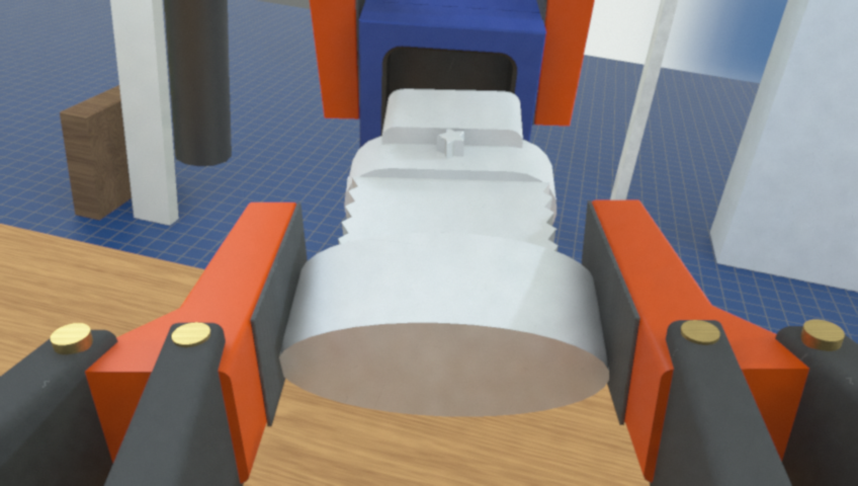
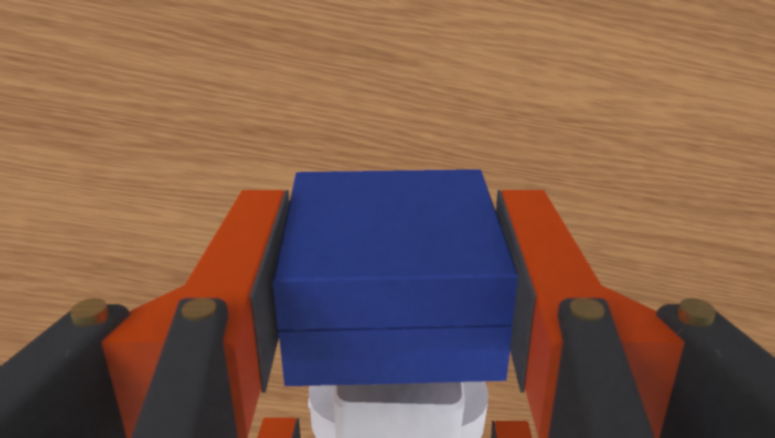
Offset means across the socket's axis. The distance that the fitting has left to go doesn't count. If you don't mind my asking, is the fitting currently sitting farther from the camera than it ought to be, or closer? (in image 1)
farther
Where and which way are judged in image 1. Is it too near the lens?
No
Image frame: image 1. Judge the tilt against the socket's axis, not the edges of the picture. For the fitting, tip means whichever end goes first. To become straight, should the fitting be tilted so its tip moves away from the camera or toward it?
It should be tilted so its tip moves away from the camera.
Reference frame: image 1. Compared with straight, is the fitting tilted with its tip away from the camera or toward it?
It's tilted with its tip toward the camera.
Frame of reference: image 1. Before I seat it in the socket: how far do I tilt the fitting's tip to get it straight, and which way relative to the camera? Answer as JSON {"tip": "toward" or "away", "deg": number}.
{"tip": "away", "deg": 7}
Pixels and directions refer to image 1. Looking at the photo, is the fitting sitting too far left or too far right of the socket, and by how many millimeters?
Too far right, 2 mm
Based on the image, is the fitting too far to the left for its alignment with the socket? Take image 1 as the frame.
No
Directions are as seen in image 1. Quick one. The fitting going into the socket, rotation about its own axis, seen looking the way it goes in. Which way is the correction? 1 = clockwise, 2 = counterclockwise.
1
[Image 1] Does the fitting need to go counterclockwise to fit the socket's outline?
No
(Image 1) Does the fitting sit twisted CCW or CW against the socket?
It sits twisted 3° CCW.
